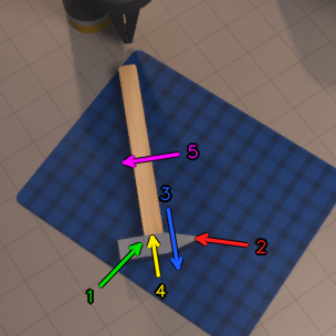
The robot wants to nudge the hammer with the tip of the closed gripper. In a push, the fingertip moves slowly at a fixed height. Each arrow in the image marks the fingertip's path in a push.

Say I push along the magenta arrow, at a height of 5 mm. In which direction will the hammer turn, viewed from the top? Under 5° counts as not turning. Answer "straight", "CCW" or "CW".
CCW
